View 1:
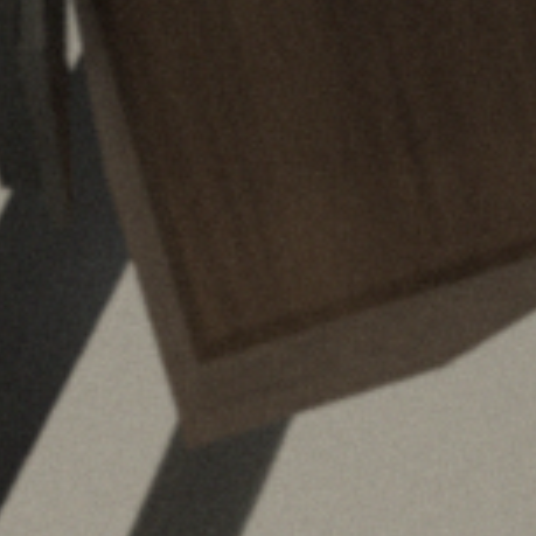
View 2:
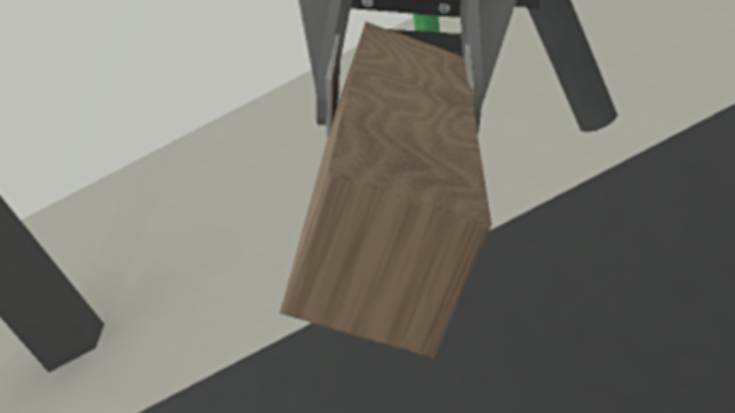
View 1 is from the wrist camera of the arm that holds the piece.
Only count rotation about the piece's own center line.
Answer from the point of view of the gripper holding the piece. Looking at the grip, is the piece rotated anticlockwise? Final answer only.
yes
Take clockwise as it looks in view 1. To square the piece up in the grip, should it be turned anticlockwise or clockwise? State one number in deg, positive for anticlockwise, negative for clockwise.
-16
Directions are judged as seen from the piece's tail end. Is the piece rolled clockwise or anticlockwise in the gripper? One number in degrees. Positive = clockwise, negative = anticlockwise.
-16
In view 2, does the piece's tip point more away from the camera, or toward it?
toward
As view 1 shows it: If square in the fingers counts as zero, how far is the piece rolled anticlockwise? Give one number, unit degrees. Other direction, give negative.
16
